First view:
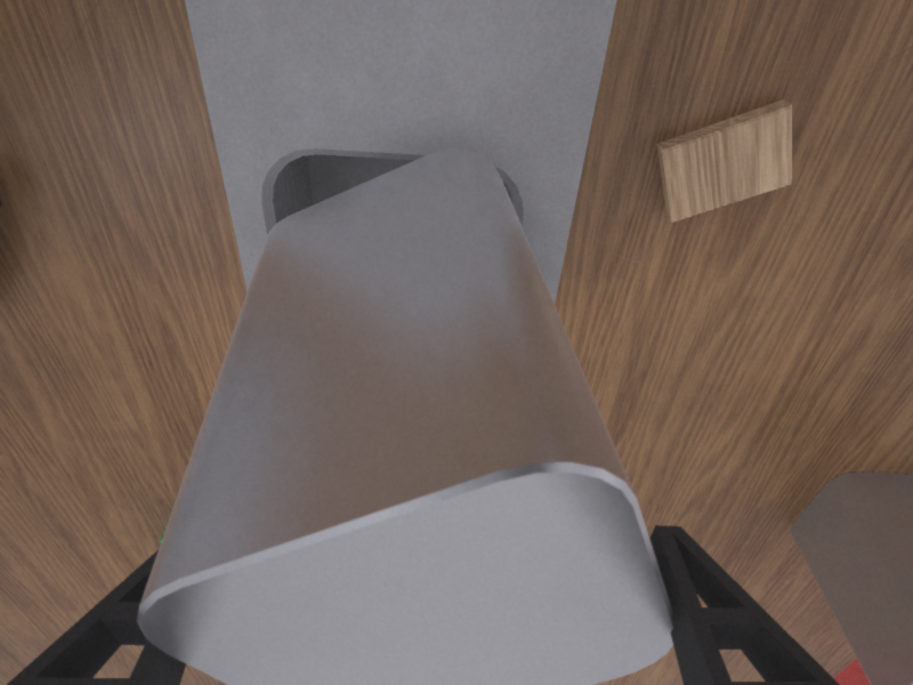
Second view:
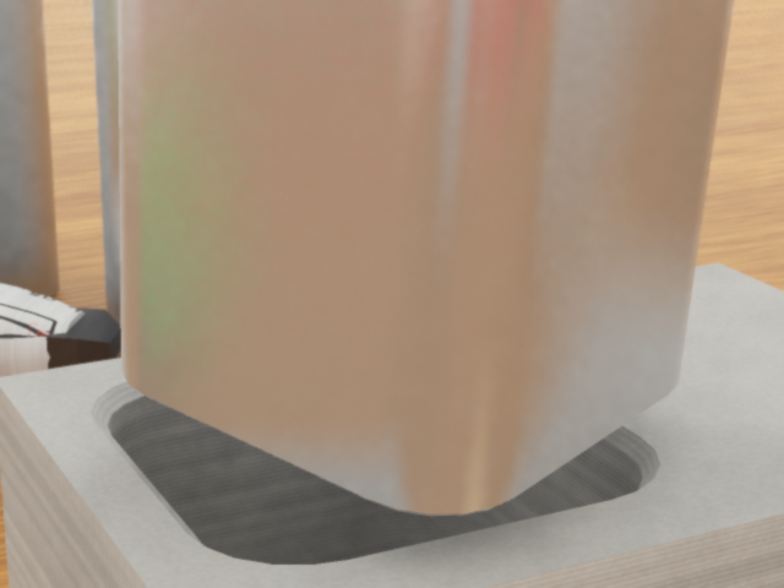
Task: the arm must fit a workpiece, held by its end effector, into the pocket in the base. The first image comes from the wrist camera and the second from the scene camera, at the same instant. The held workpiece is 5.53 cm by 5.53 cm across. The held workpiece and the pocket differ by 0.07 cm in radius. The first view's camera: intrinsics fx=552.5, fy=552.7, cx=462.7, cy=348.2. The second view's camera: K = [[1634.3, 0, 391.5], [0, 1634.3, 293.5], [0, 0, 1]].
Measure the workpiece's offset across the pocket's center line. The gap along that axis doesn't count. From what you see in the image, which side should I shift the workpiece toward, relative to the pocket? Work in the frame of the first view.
The left
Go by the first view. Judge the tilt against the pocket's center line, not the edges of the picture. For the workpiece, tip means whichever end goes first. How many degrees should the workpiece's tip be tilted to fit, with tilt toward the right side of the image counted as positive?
6°
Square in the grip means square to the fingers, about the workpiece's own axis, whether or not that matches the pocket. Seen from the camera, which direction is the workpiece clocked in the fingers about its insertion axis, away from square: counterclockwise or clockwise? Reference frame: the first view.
counterclockwise
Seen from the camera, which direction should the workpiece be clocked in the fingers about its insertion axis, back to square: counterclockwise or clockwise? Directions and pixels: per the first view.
clockwise
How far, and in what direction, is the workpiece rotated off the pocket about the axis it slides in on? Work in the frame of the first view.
25 degrees counterclockwise
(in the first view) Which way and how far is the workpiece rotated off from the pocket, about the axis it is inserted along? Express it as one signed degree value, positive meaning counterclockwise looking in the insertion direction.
+25°
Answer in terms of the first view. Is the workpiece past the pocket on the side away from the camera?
No
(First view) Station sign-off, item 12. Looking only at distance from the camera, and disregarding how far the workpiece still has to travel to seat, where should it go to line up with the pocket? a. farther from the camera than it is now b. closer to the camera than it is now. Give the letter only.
a
